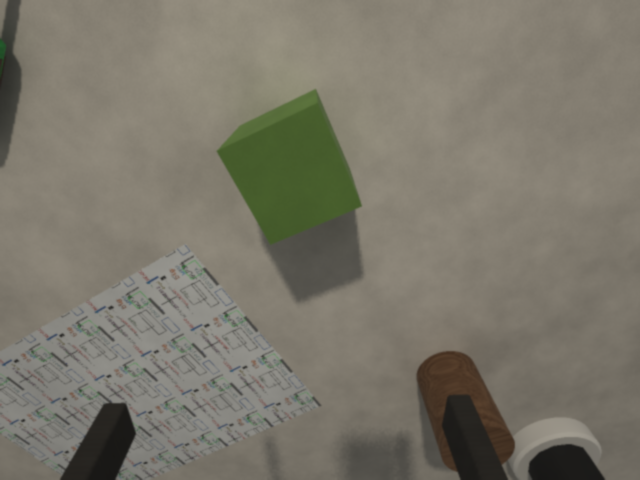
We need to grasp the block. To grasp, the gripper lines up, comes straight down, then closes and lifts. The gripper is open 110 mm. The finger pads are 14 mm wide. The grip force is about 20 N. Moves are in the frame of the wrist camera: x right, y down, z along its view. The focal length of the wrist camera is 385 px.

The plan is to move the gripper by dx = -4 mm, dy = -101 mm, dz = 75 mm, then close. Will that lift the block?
Yes.

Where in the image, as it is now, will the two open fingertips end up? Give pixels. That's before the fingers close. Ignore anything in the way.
(192, 169) and (393, 166)

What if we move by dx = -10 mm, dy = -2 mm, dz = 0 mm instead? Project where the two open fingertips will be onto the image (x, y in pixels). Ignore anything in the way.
(104, 412) and (416, 405)

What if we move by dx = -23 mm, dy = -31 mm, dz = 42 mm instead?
(125, 308) and (365, 303)

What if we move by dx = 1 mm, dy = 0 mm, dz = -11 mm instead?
(117, 434) and (456, 425)

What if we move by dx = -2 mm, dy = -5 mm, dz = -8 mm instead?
(112, 414) and (444, 406)

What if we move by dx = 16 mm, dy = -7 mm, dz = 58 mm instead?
(221, 350) and (439, 346)

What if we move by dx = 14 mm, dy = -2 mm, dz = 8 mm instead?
(180, 403) and (474, 395)

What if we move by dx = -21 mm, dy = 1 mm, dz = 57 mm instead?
(145, 367) and (365, 362)

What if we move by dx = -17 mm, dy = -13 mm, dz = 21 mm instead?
(116, 362) and (386, 356)
